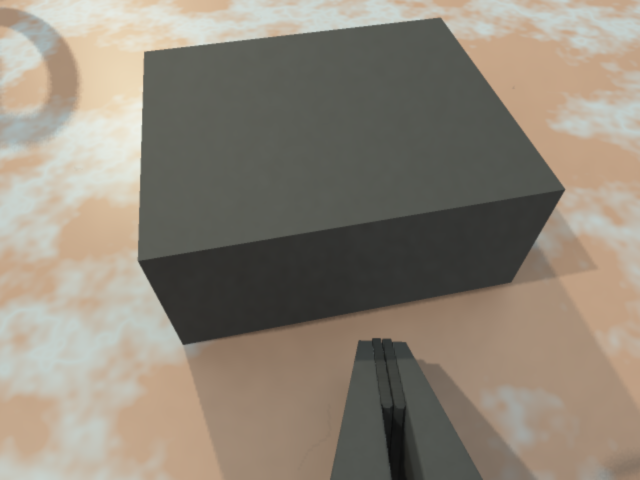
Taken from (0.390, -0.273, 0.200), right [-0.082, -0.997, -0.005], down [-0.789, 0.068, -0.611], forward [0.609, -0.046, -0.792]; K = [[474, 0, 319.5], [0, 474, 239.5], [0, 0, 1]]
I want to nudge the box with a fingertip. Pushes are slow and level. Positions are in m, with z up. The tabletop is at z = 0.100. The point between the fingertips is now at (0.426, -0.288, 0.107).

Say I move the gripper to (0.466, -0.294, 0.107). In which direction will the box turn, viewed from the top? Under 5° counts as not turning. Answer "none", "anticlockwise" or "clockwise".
anticlockwise

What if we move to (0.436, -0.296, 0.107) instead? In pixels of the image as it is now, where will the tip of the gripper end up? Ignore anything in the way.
(412, 327)

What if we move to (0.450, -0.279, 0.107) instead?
(325, 279)

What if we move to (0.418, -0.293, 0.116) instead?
(421, 391)

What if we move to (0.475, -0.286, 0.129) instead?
(348, 130)

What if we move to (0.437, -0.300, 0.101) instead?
(424, 334)
